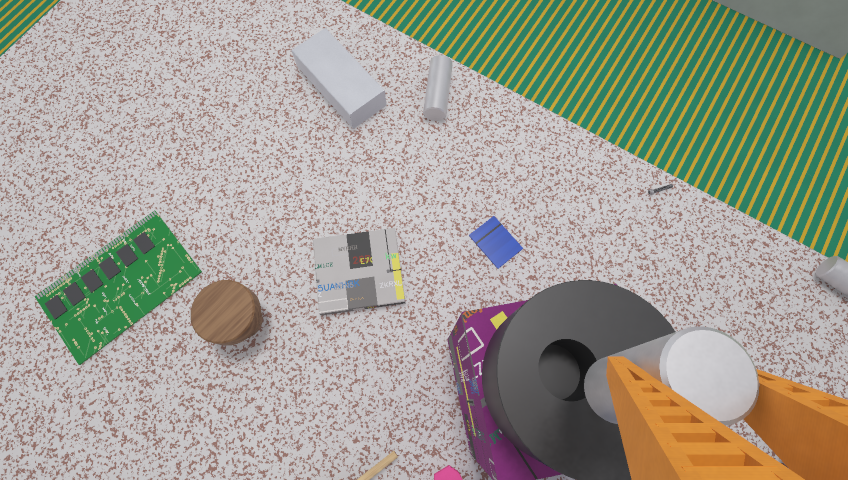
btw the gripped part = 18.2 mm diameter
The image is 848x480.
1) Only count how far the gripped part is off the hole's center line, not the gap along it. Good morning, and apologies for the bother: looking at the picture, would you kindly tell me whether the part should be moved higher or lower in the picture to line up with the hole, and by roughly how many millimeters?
Higher, by 7 mm
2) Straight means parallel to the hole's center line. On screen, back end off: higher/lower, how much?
Higher, 3°
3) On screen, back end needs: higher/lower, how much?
Lower, 3°
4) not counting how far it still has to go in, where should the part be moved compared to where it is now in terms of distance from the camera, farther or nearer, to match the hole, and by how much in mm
nearer, 2 mm
